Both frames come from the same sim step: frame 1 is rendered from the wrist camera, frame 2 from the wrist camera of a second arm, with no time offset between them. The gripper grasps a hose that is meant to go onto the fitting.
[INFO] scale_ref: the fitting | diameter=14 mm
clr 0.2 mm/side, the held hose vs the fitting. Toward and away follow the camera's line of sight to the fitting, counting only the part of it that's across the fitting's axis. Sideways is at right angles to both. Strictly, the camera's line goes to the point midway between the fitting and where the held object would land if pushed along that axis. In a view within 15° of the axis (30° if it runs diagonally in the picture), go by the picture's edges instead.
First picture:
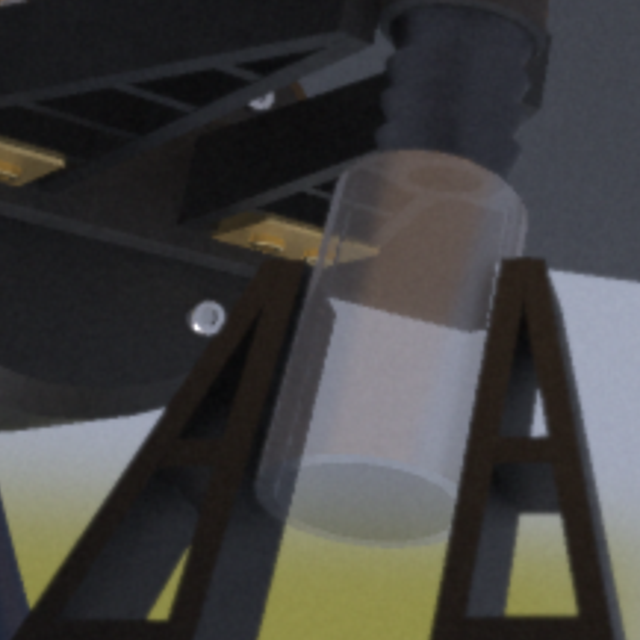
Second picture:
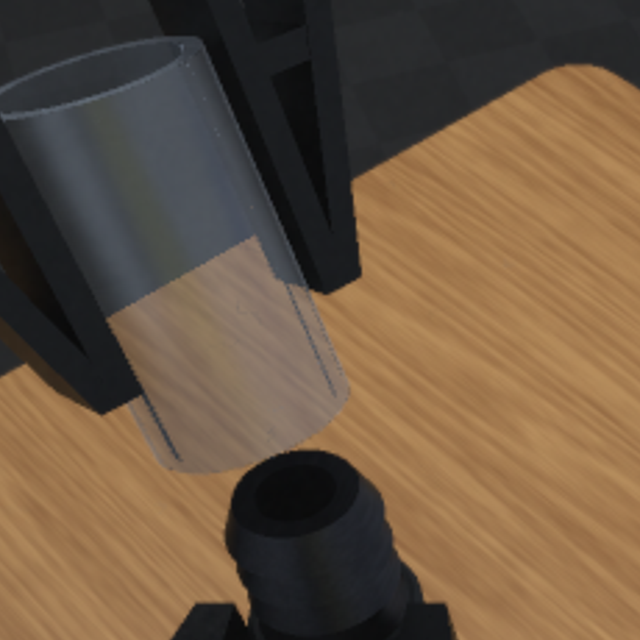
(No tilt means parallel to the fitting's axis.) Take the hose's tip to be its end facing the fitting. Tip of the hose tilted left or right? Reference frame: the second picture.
Right

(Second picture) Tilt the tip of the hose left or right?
Left

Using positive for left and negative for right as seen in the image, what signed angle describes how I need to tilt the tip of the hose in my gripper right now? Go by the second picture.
6°

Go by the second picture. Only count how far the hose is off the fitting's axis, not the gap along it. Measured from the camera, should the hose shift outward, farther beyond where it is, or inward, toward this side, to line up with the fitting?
Inward

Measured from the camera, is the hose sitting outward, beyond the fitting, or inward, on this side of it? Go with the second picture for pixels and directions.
Outward

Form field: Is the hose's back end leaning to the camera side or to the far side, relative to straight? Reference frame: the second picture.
The back end leans 16° to the far side.

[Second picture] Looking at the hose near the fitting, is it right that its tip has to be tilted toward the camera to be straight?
No

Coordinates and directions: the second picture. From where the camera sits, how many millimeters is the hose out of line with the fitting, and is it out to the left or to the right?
1 mm, to the left

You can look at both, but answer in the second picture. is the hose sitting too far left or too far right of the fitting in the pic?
too far left

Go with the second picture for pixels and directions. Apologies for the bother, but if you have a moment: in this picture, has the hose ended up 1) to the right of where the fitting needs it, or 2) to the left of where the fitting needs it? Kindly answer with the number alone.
2
